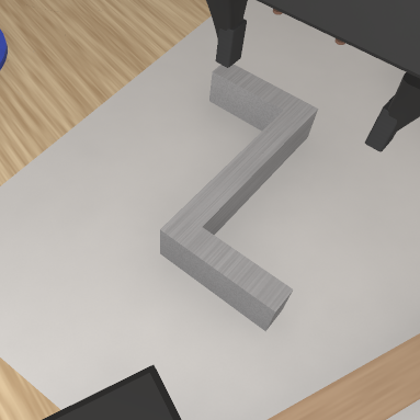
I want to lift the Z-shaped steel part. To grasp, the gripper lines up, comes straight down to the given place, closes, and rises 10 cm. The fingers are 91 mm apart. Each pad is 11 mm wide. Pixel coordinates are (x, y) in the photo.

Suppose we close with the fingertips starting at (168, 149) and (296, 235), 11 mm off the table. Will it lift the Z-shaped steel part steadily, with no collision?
Yes
